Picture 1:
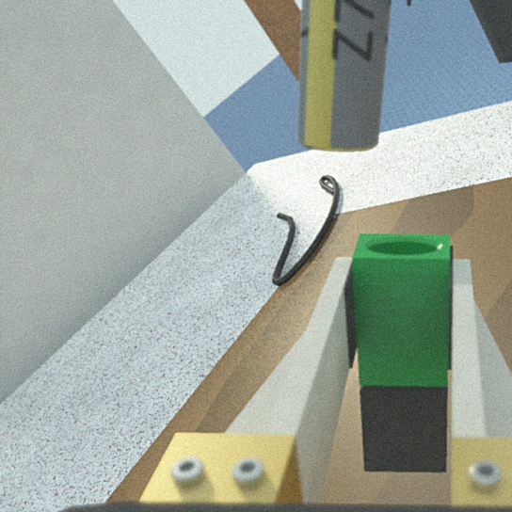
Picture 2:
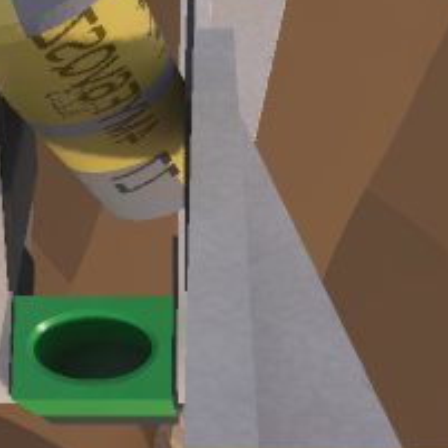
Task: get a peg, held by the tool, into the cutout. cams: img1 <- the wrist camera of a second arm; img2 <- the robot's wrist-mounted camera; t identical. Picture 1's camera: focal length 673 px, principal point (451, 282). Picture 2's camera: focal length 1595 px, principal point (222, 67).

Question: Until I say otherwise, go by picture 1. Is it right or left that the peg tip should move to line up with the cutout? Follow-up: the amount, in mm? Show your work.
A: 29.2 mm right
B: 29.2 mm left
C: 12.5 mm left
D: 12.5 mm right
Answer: Tip at (338, 147), cutout at (403, 245)
Gap along the axis ≈ 27.4 mm
Pushed straight in, it lands at (346, 278)
Its miss has a component of 57.7 px left
Scale that way ≈ 4.63 px/mm
Offset = 57.7 / 4.63 = 12.5 mm
=> D
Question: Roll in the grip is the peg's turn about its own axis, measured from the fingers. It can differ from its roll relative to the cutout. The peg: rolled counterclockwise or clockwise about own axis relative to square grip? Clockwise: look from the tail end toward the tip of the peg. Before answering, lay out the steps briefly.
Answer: Across its tip, its midline runs from (303, 146) to (371, 148)
Square in the fingers, that would run from (303, 142) to (372, 152)
So it's rolled about 21° counterclockwise
=> counterclockwise
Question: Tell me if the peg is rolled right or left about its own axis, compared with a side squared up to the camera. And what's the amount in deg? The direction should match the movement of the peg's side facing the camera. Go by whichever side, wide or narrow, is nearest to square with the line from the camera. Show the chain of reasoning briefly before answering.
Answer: Across its tip, its midline runs from (303, 146) to (371, 148)
Square to the camera, that would run from (303, 144) to (372, 150)
So it's rolled about 14° right
=> right, 14°
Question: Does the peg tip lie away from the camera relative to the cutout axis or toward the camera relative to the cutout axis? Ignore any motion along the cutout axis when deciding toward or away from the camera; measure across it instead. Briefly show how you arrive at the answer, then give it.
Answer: Tip at (338, 147), cutout at (403, 245)
Gap along the axis ≈ 27.4 mm
Pushed straight in, it lands at (346, 278)
Its miss has a component of 30.3 px toward the camera
Scale that way ≈ 1.96 px/mm
Offset = 30.3 / 1.96 = 15.5 mm
=> toward
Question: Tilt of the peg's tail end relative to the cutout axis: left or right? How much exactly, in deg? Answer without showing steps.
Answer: right, 7°
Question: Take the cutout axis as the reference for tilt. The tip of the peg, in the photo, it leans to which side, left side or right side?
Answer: left
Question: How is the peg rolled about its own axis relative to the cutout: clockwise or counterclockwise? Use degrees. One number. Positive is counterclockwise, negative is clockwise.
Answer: 21
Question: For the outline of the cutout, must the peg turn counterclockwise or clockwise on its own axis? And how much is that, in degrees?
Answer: clockwise, 21°
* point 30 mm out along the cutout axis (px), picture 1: (400, 113)
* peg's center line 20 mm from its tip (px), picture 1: (345, 36)
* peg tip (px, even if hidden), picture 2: (166, 184)
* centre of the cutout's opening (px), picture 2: (92, 347)
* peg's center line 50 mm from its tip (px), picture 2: (86, 71)
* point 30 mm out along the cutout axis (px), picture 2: (74, 321)
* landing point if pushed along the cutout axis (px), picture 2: (171, 224)
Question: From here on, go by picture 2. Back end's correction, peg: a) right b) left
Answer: a
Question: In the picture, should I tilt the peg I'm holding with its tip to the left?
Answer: Yes
